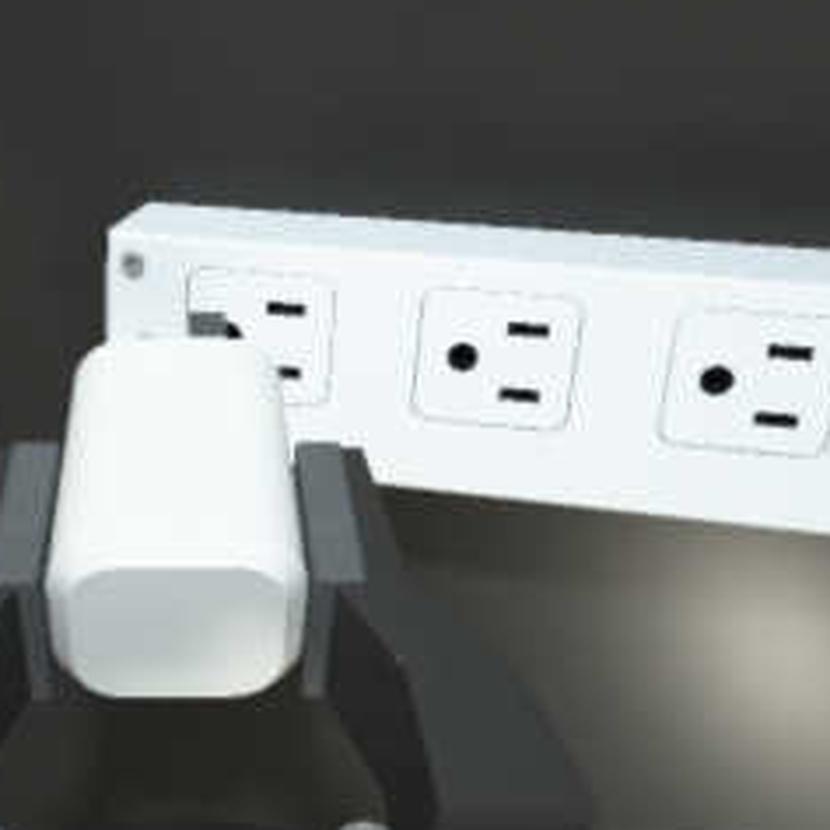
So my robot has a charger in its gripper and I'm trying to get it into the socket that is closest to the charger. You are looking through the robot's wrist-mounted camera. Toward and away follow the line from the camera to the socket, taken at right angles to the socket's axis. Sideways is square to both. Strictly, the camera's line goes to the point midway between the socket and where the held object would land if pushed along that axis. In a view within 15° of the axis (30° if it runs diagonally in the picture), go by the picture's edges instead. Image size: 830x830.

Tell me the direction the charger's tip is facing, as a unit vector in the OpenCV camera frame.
[-0.01, -0.56, 0.83]
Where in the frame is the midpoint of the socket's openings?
(257, 338)
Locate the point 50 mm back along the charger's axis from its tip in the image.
(177, 549)
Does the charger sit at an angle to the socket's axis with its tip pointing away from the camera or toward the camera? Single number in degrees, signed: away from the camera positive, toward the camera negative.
-11.7
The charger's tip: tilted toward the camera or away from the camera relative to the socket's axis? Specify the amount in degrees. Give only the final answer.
Toward, 11.7°
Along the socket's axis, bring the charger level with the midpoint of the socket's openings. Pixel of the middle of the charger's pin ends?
(191, 324)
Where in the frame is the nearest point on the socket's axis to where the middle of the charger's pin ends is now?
(248, 358)
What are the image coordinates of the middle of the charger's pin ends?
(178, 343)
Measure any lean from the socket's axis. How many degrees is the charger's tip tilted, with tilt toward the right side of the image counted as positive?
-18.2°
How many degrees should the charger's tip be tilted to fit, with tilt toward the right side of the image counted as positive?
18.2°
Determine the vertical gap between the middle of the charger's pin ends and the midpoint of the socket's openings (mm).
12.4 mm
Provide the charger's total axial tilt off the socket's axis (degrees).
21.5°
